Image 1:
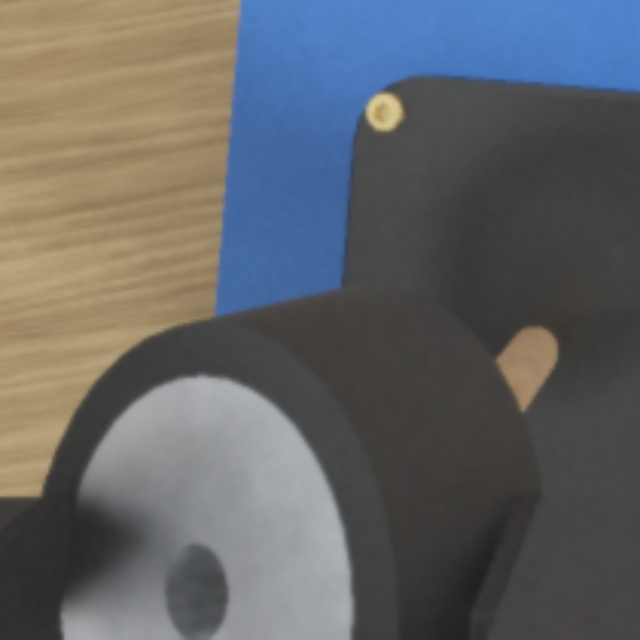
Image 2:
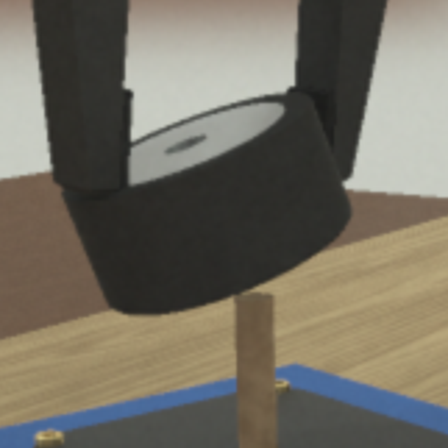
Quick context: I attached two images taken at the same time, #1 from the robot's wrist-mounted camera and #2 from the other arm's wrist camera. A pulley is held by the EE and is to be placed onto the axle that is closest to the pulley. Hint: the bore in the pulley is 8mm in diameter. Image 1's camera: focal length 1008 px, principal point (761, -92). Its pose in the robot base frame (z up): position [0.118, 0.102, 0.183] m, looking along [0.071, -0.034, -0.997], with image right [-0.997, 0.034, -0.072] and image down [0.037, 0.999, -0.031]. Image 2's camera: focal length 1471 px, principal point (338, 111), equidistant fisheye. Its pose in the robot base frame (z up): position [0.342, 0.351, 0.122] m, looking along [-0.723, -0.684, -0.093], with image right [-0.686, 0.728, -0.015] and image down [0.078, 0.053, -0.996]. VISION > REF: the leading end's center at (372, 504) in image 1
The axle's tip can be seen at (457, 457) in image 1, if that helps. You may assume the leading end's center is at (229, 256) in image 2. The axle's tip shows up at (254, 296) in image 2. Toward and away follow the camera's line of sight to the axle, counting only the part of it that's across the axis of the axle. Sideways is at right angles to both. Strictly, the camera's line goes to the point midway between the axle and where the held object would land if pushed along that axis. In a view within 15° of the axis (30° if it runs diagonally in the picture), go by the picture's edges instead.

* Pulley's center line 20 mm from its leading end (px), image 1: (212, 584)
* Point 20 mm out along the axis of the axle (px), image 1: (380, 561)
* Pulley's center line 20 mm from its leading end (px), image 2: (189, 153)
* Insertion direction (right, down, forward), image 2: [0.01, 1.00, 0.09]
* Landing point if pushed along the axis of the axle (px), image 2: (231, 303)
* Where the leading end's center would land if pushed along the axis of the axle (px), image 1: (404, 464)

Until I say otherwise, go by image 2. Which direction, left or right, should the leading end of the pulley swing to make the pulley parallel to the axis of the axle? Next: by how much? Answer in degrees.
Left, 19°

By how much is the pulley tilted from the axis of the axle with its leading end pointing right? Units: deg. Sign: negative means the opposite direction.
19

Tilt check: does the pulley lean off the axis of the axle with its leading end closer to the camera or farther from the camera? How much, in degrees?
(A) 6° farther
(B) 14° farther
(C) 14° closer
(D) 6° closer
A

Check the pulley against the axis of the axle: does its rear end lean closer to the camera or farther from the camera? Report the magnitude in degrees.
Closer, 6°

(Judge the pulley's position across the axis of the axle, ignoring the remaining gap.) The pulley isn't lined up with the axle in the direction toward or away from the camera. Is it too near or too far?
Too near

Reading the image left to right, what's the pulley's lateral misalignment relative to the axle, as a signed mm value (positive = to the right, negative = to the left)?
-4.1 mm

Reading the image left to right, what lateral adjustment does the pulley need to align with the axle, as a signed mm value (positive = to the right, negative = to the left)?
+4.1 mm
